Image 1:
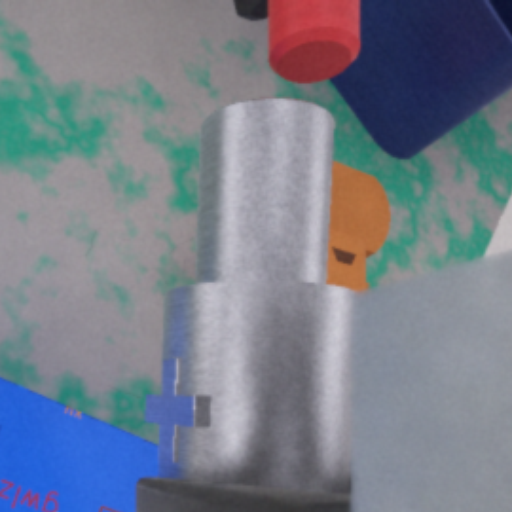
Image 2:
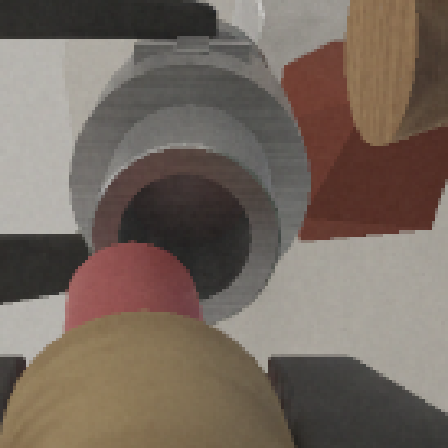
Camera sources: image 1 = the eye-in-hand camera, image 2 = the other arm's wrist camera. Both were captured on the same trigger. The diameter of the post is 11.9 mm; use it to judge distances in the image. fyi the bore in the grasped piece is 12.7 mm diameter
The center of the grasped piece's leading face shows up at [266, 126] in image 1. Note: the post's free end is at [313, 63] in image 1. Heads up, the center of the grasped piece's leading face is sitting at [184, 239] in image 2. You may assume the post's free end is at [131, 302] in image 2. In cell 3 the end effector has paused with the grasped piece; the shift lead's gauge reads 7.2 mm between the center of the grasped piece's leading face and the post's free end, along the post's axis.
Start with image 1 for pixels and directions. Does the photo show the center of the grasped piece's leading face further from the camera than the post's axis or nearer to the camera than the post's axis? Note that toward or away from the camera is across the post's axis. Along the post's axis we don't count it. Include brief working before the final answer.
Image 1: leading end at [266, 126], post at [313, 63]
Image 2: leading end at [184, 239], post at [131, 302]
Let g be the gap along the axis, d the offset away from image 1's camera, and s the offset to the right in image 1
s ≈ -6.4 mm
In image 1 it looks 6.9 mm out along the axis: 0.87 g + 0.5 d + 0.02 s = 6.9
In image 2 it looks 5.6 mm out along the axis: 0.31 g - 0.65 d - 0.69 s = 5.6
Solving: g = 7.2 mm, d = 1.6 mm
Final answer: Further
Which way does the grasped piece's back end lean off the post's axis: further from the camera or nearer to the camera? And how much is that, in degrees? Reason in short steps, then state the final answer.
If it were straight, the grasped piece would be seen about 64° from end-on
It's seen about 68° from end-on
Its back end leans 68 - 64 = 4° further from the camera, so its leading end points nearer to the camera
Final answer: 4° further
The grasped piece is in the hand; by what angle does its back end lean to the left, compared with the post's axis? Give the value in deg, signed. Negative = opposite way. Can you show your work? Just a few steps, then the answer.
Leading end at [266, 126]
50 mm back along its center line: [251, 481]
If it were straight, that would be at [267, 483]
The difference has a component of 17.8 px to the left
At about 7.13 px/mm, that's 17.8 / 7.13 = 2.5 mm
Its back end leans asin(2.5 / 50) = 3° that way, so its leading end points to the right
Final answer: 3
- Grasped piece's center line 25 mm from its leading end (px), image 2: [189, 182]
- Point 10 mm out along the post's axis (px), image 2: [129, 270]
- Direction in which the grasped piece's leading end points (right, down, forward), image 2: [-0.05, 0.33, -0.94]
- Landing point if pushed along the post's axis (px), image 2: [189, 259]
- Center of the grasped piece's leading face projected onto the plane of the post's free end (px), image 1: [266, 75]
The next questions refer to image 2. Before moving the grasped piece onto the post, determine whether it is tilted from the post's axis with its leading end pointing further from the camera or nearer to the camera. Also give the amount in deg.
1° nearer
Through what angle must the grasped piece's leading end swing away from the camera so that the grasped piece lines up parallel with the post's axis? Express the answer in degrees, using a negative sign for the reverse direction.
1
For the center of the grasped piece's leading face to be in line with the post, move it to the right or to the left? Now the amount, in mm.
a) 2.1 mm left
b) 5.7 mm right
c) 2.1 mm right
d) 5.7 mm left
d
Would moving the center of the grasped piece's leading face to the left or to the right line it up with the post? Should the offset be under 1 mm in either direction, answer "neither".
Left
